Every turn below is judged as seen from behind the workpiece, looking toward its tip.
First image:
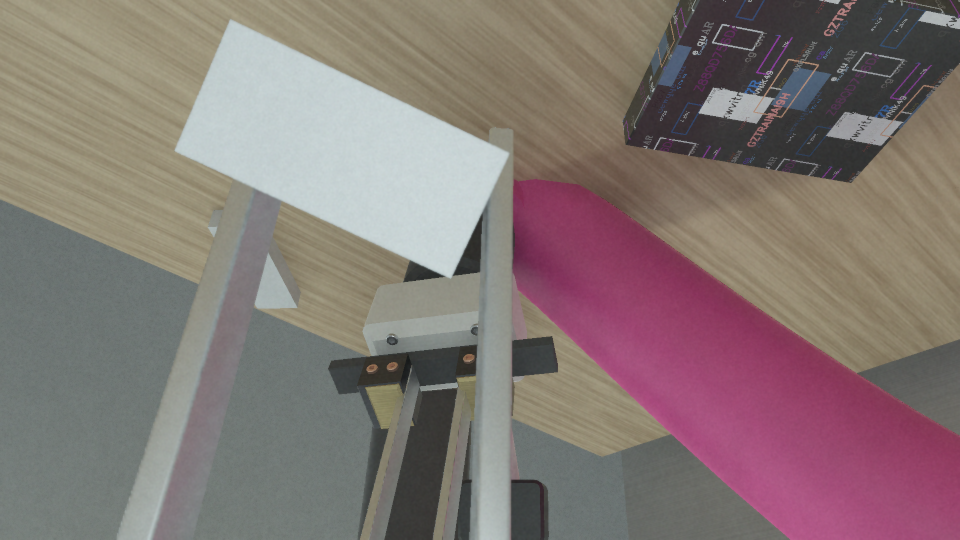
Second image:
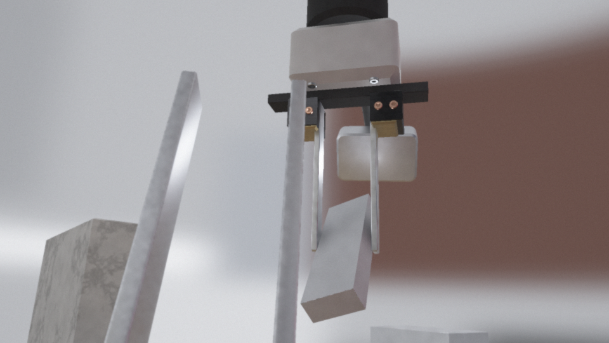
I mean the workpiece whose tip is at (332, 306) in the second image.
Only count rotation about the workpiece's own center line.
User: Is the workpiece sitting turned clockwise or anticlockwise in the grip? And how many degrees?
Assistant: Clockwise, 21°

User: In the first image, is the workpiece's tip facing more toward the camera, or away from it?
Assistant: Away
